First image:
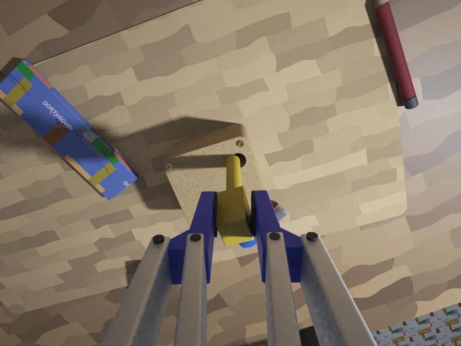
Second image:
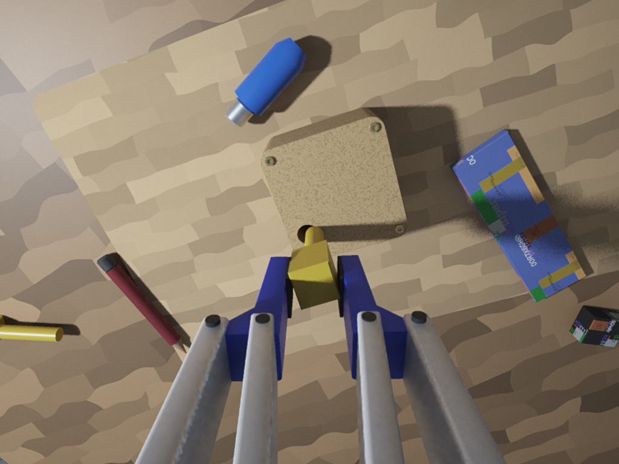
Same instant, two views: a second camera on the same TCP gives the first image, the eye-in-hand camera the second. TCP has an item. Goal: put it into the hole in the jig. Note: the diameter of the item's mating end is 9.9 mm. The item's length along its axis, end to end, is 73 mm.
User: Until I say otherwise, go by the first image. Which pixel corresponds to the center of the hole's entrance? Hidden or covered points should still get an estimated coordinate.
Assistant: (238, 160)

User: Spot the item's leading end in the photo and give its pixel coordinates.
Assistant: (233, 161)

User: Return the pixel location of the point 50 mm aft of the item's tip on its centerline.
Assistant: (234, 204)

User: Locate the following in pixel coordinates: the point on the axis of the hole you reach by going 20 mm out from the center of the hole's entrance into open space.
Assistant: (238, 171)

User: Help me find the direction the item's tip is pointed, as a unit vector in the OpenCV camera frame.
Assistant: [-0.01, -0.54, 0.84]

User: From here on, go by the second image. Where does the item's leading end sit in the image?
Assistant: (314, 235)

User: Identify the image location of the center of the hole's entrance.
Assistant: (307, 234)

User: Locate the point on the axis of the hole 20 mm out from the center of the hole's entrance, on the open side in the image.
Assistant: (307, 250)

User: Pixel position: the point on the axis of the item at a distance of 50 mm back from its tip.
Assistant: (314, 265)

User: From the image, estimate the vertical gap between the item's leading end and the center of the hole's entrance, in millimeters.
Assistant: 1.0 mm

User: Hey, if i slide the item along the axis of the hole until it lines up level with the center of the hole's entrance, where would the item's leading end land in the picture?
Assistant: (314, 234)

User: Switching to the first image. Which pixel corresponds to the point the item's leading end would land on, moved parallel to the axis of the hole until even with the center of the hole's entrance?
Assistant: (233, 160)

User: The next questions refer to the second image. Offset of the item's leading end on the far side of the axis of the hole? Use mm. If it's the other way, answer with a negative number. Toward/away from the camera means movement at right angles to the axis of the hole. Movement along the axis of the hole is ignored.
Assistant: 0.0

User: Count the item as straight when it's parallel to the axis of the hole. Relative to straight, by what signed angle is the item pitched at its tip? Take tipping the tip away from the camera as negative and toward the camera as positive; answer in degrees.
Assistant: -10°

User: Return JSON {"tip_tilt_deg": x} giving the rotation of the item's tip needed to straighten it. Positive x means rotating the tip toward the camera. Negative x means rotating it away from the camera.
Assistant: {"tip_tilt_deg": 10}

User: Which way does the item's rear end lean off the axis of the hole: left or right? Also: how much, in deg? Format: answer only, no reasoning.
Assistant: Left, 1°

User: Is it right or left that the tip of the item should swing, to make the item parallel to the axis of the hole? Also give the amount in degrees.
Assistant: Left, 1°

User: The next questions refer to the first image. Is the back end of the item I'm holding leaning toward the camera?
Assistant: No.

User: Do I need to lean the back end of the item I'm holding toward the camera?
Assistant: Yes.
